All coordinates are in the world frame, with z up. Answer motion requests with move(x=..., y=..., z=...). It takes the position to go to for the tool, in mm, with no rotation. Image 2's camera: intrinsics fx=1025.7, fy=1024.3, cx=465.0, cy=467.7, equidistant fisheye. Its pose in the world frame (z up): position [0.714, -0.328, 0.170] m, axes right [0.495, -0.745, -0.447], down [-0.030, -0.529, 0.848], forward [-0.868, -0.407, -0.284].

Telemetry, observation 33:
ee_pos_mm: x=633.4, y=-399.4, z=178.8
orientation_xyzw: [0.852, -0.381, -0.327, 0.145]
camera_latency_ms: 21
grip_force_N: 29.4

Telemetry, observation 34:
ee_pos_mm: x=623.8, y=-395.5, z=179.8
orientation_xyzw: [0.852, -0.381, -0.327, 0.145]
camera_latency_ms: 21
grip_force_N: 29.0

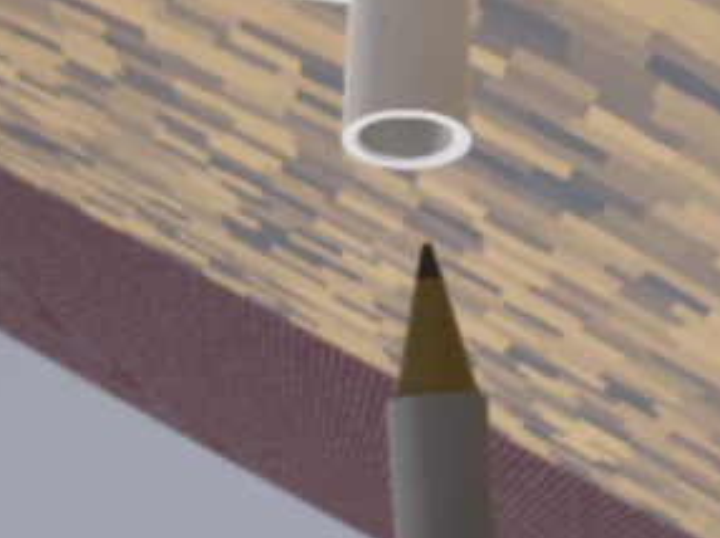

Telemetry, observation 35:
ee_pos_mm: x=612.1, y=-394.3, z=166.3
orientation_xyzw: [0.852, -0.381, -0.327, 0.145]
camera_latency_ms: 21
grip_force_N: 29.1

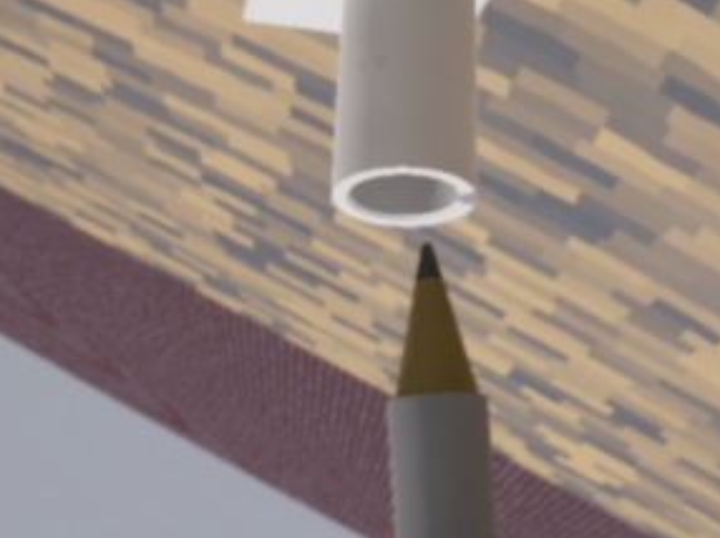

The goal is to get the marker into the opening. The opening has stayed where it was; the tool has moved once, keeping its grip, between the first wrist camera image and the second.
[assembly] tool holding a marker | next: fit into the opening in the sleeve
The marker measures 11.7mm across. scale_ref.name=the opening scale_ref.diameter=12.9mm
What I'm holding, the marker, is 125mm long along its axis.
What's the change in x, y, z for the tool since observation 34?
x=-11.7, y=1.2, z=-13.5
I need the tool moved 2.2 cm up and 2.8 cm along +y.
move(x=612.1, y=-366.3, z=188.3)
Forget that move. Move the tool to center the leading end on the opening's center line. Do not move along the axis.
move(x=612.6, y=-391.3, z=167.8)
